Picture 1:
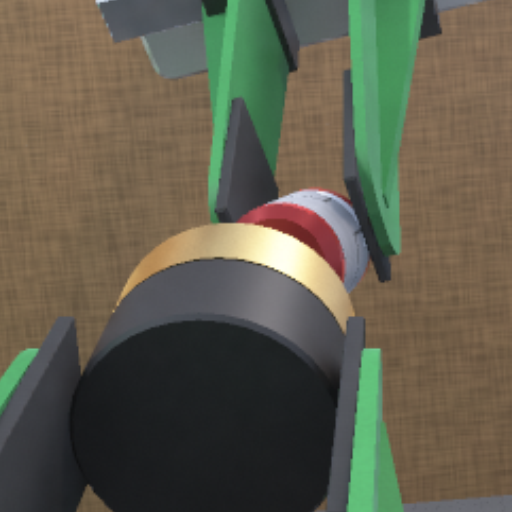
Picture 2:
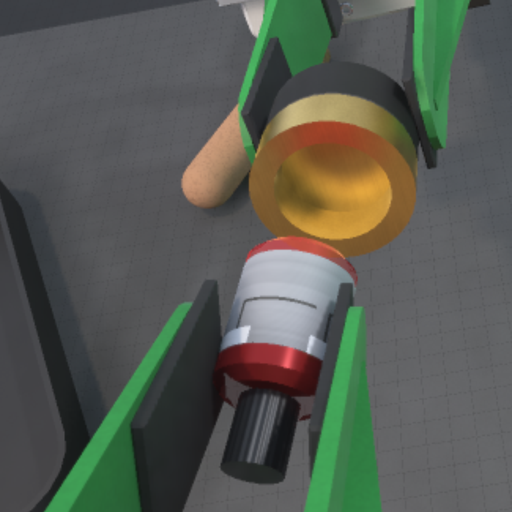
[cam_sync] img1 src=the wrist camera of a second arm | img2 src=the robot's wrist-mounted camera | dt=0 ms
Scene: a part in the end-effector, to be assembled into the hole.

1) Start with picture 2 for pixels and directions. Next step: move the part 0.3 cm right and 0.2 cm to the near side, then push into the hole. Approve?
Not yet. Swing the part's rear end 19° to the near side, pivoting on its leading end. Then make that move, and guide it straight in.
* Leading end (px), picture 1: [276, 269]
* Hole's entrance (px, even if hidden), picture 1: [237, 331]
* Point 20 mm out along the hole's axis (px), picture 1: [255, 268]
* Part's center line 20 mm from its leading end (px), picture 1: [309, 249]
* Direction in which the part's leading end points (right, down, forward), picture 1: [-0.18, 0.06, -0.98]
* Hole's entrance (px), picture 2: [332, 192]
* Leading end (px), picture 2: [304, 261]
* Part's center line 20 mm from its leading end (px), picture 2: [280, 360]
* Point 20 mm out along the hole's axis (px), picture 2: [321, 254]
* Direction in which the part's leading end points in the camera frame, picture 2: [0.10, -0.78, 0.61]
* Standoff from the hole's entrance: 2.0 cm
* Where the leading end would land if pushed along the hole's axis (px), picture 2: [318, 198]
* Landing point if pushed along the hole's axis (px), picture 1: [260, 334]
